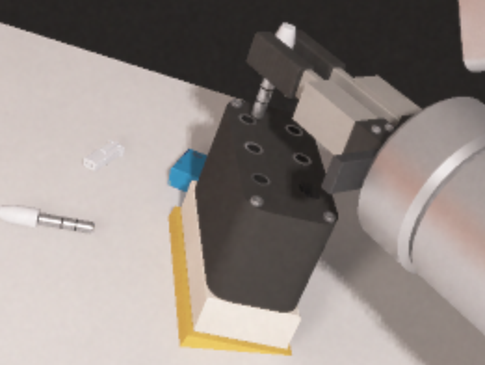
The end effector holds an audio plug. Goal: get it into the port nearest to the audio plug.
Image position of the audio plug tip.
(256, 116)

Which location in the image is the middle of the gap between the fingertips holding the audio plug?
(273, 45)

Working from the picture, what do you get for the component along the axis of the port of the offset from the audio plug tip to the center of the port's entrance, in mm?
2.1

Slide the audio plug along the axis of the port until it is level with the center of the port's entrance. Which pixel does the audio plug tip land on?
(255, 120)

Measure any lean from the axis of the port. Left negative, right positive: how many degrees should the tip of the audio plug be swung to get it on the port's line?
-2°

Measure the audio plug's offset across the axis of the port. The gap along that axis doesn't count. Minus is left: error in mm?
3.6 mm
